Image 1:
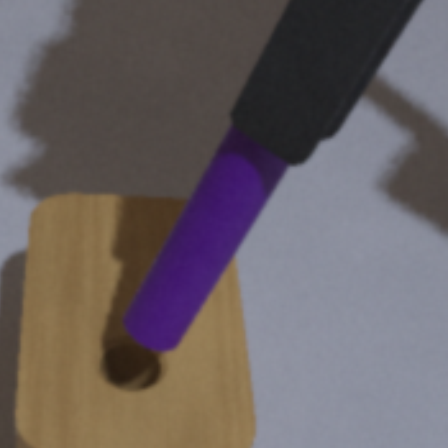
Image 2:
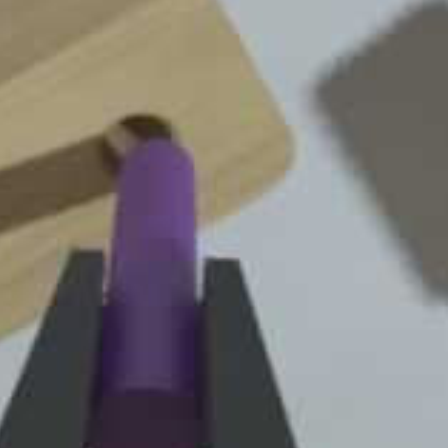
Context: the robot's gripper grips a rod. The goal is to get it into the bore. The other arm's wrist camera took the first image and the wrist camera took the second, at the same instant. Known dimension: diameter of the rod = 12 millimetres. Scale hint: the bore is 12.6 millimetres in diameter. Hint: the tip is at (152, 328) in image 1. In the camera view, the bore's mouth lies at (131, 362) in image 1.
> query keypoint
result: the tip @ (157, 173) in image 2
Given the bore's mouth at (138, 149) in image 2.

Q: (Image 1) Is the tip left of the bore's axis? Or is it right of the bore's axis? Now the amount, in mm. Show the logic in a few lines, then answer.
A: Tip at (152, 328), bore at (131, 362)
Gap along the axis ≈ 12.5 mm
Pushed straight in, it lands at (146, 371)
Its miss has a component of 16.3 px right
Scale that way ≈ 4.99 px/mm
Offset = 16.3 / 4.99 = 3.3 mm
Answer: 3.3 mm right
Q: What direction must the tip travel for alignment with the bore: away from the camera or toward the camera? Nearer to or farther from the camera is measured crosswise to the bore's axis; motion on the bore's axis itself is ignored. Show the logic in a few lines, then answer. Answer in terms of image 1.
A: Image 1: tip at (152, 328), bore at (131, 362)
Image 2: tip at (157, 173), bore at (138, 149)
Let g be the gap along the axis, d the offset away from image 1's camera, and s the offset to the right in image 1
s ≈ 3.3 mm
In image 1 it looks 7.0 mm out along the axis: 0.66 g + 0.75 d - 0.01 s = 7.0
In image 2 it looks 1.5 mm across the axis (right is positive): -1.0 d - 0.05 s = 1.5
Solving: g = 12.5 mm, d = -1.7 mm
Answer: Away
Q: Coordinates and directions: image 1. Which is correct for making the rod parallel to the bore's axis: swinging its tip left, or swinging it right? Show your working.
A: Tip at (152, 328)
30 mm back along its center line: (222, 209)
If it were straight, that would be at (167, 208)
The difference has a component of 56.4 px right
At about 5.81 px/mm, that's 56.4 / 5.81 = 9.7 mm
Its tail end leans asin(9.7 / 30) = 19° that way, so its tip points left
Answer: Right
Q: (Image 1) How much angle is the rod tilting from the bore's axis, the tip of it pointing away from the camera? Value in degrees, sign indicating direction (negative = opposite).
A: -8
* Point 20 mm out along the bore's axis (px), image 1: (138, 292)
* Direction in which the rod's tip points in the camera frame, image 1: [-0.36, 0.64, 0.68]
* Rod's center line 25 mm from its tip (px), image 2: (154, 237)
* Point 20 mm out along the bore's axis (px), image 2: (165, 220)
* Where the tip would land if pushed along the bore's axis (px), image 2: (140, 131)
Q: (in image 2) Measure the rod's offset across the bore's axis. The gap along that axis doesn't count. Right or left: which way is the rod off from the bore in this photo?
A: It's off to the right.
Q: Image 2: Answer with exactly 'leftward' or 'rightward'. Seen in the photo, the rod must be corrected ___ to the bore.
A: leftward
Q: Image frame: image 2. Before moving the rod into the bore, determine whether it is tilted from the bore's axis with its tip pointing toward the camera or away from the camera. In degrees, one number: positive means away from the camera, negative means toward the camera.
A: 19
